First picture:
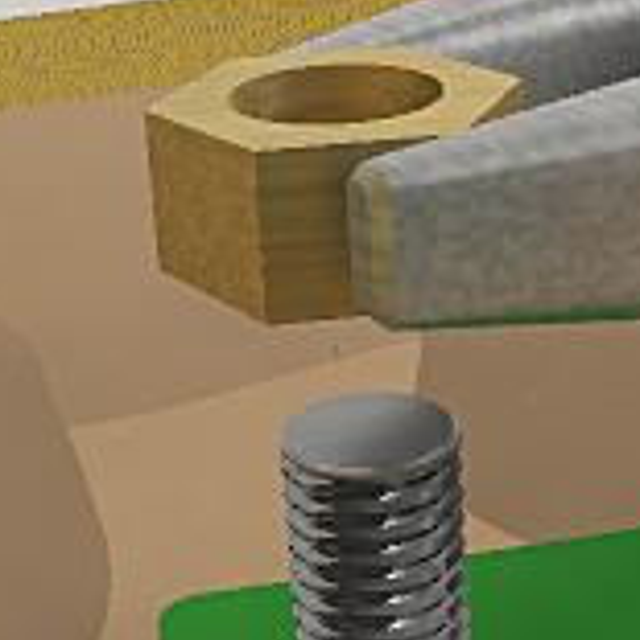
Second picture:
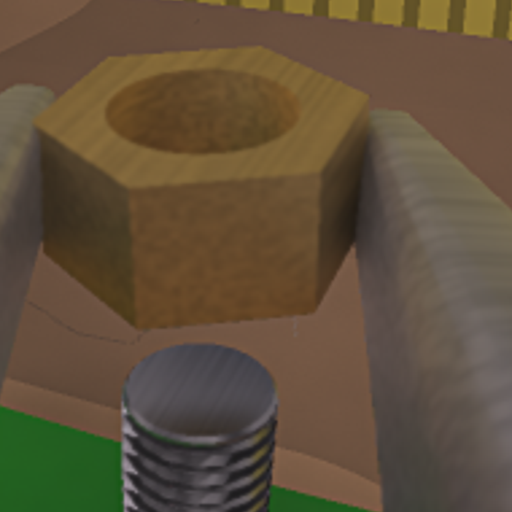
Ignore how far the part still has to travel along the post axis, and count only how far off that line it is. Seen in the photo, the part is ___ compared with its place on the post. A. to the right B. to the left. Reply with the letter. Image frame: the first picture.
B
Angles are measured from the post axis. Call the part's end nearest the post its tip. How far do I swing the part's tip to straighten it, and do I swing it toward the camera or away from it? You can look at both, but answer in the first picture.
2°, toward the camera
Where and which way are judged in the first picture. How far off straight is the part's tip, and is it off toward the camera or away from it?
2°, away from the camera
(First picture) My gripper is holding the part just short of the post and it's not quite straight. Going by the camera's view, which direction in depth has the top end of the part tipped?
Toward the camera
